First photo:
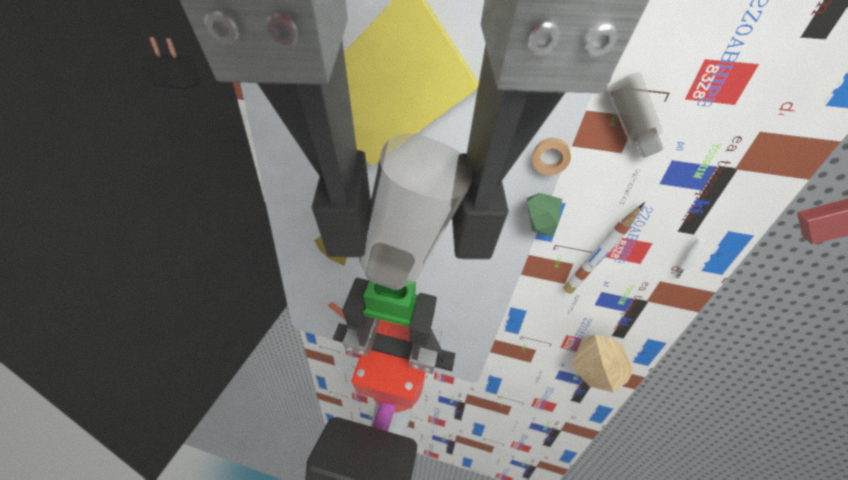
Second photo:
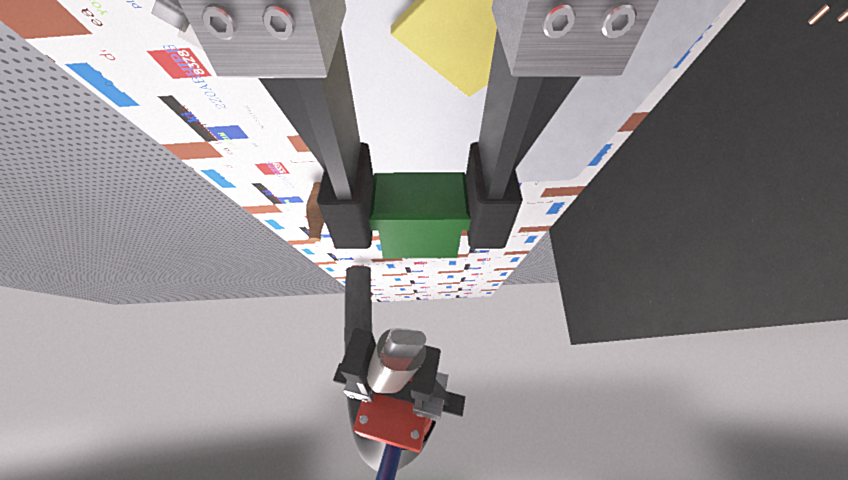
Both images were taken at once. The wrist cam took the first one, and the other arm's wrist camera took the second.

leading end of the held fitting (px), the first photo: [384, 278]
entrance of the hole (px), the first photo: [390, 288]
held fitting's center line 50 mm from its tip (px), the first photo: [414, 198]
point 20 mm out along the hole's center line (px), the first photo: [388, 268]
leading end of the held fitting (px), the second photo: [408, 337]
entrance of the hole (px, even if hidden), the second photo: [419, 240]
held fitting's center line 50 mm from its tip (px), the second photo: [390, 368]
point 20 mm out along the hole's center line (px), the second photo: [420, 269]
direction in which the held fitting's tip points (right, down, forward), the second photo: [0.22, -0.59, -0.78]
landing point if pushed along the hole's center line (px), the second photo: [404, 289]
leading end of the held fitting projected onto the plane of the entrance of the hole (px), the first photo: [389, 323]
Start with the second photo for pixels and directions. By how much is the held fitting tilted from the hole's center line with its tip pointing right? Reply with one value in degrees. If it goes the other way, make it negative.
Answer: 13
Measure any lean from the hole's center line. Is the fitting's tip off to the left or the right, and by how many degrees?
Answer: The right, 13°
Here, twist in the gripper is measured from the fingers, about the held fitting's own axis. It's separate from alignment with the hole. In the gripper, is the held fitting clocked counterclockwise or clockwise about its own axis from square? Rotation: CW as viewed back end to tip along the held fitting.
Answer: clockwise
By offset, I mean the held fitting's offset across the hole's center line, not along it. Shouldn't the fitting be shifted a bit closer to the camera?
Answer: No
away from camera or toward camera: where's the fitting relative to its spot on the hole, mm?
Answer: toward camera, 17.9 mm
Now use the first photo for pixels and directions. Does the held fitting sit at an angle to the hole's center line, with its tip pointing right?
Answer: no
